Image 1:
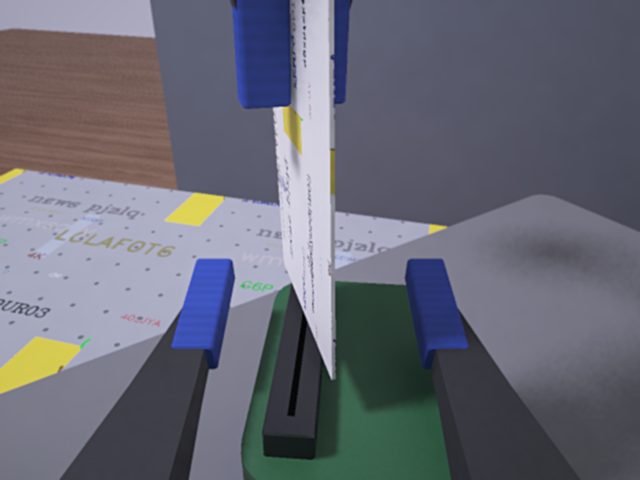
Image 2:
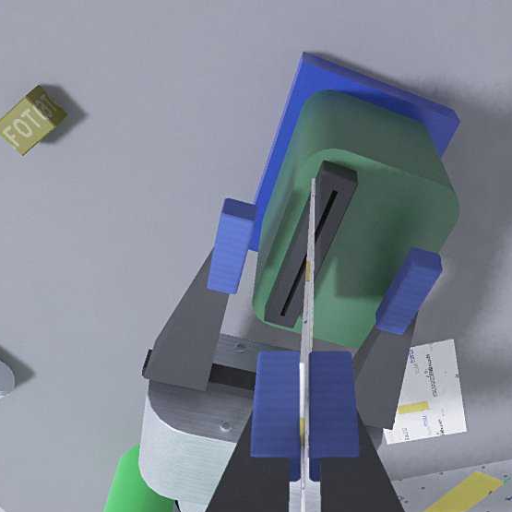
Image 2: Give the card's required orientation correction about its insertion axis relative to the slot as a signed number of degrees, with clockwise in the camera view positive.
20°
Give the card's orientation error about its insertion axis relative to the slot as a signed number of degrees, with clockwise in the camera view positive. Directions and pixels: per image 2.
-20°
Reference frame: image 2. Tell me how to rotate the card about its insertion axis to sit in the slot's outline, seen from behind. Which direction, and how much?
Clockwise, 20 degrees
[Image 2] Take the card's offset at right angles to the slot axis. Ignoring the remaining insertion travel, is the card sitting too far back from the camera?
No.
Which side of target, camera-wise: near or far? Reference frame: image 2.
Near.
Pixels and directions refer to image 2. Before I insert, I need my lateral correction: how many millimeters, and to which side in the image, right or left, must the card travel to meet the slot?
2 mm, left
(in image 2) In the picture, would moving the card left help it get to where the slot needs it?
Yes
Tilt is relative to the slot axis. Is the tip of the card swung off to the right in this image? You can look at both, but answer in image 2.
Yes.
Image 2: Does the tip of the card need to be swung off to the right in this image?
No.
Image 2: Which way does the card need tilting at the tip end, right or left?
Left
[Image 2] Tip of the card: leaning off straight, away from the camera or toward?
Away
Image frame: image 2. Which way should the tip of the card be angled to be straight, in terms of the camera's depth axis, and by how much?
Toward the camera, 2°
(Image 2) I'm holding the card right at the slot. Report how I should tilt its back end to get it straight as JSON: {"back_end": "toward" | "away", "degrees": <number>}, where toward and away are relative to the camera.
{"back_end": "away", "degrees": 2}
